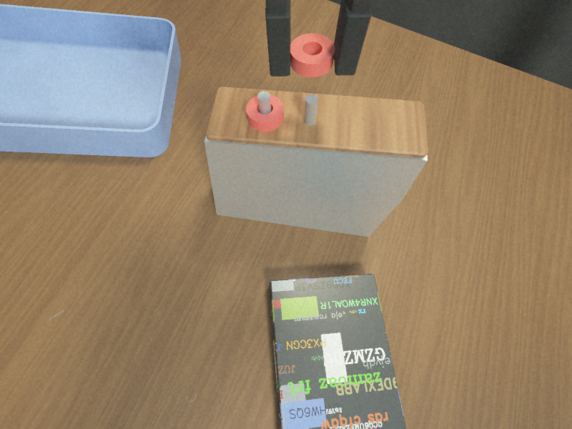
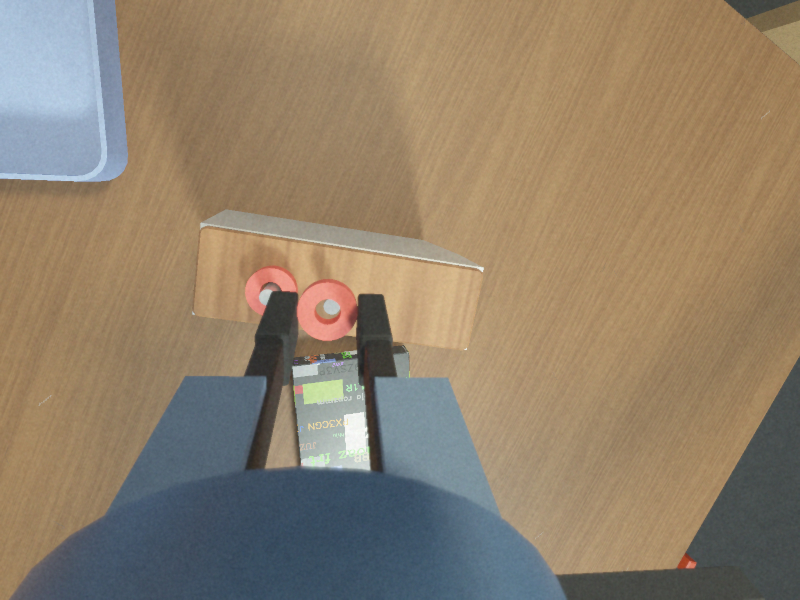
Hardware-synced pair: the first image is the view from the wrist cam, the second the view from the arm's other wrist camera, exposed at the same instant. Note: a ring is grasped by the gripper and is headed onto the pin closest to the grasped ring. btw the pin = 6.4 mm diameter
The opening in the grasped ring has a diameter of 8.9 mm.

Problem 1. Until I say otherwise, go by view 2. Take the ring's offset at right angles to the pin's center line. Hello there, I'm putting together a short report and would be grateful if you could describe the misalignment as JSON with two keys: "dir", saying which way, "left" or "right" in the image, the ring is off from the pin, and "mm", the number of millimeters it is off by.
{"dir": "left", "mm": 1}

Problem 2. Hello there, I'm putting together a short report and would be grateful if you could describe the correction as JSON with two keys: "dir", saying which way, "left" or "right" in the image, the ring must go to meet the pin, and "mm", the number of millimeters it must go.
{"dir": "right", "mm": 1}

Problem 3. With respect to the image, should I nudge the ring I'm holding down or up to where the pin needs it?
down
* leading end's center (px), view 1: [311, 62]
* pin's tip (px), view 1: [311, 99]
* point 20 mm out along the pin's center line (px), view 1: [314, 67]
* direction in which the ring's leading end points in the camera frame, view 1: [0.01, 0.44, 0.90]
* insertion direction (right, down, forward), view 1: [0.01, 0.44, 0.90]
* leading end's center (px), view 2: [328, 306]
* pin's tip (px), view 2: [331, 306]
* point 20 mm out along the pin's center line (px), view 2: [330, 319]
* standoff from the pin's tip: 19 mm
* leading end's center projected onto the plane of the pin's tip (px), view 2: [329, 295]
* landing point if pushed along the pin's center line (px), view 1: [309, 92]
